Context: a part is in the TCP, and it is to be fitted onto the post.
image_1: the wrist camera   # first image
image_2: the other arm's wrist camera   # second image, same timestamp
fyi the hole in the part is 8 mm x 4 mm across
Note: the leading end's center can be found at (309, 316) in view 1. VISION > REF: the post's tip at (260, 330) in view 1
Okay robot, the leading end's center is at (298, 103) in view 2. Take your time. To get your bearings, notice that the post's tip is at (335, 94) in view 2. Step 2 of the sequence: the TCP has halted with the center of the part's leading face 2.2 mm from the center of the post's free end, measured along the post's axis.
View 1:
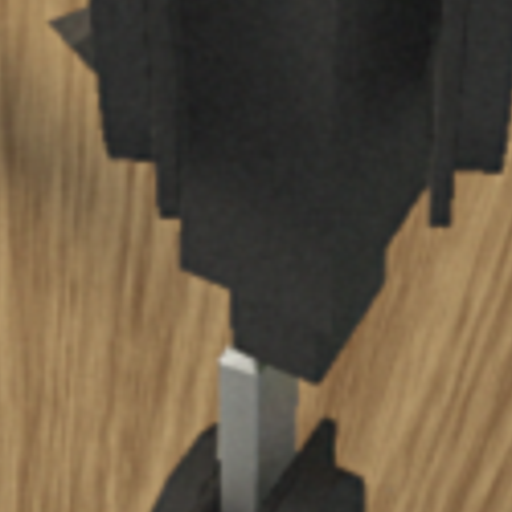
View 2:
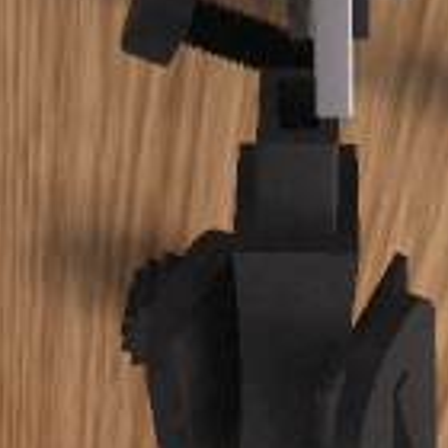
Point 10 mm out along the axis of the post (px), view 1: (261, 233)
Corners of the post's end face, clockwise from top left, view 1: (265, 298), (294, 309), (255, 362), (225, 351)
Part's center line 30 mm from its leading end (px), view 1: (311, 28)
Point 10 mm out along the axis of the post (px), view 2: (337, 170)
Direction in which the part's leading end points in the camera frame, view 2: [0.04, -0.75, -0.66]
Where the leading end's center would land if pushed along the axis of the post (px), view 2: (297, 86)
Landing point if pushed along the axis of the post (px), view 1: (308, 336)
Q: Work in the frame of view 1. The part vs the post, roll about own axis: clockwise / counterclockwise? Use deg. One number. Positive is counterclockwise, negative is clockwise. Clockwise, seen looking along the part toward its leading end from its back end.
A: -1
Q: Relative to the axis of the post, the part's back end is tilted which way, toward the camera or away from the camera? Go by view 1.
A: Toward
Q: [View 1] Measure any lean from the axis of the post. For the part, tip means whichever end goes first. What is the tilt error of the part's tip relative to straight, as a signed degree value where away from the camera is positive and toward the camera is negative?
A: +7°
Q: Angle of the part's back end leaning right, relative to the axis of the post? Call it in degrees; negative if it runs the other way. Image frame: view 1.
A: -1
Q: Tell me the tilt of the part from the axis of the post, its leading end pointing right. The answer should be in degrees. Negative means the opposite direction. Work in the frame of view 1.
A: 1
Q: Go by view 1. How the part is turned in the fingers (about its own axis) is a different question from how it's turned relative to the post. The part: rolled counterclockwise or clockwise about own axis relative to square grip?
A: Clockwise
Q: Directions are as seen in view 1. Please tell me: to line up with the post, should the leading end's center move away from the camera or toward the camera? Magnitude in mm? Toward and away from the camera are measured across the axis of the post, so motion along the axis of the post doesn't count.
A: Away, 0.5 mm
